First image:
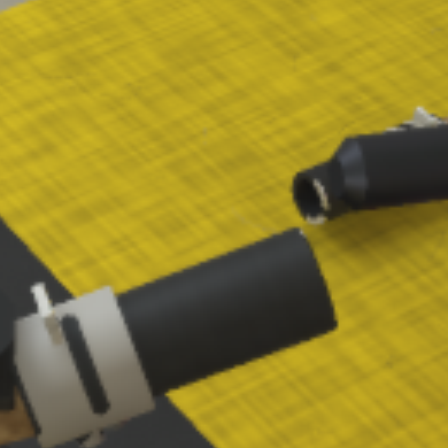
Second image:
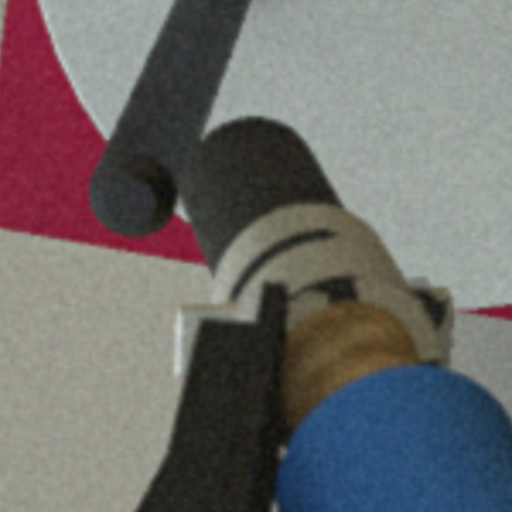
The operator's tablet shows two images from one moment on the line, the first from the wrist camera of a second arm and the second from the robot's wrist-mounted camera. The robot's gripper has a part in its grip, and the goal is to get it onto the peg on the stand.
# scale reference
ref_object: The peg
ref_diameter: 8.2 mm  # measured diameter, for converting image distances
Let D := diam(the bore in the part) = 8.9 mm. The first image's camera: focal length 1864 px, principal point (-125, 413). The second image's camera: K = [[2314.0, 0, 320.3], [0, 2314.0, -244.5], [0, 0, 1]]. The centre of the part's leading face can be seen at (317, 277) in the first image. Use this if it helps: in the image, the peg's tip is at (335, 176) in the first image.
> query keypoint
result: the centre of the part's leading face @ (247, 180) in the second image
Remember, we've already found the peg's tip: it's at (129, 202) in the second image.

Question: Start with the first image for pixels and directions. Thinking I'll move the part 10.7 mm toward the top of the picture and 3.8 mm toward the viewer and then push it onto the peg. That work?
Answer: Not yet. Tilt the part's back end 13° toward the top of the picture and 13° toward the viewer, pivoting on its leading end. Then make that move, and push it straight on.
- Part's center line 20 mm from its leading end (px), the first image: (146, 341)
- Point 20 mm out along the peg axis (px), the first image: (156, 199)
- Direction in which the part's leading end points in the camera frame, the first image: [0.93, -0.35, -0.13]
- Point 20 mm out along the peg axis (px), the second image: (89, 298)
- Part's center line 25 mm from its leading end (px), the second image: (313, 309)
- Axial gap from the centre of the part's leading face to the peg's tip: 2.0 mm
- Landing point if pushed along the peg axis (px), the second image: (250, 172)
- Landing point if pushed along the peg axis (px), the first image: (334, 275)
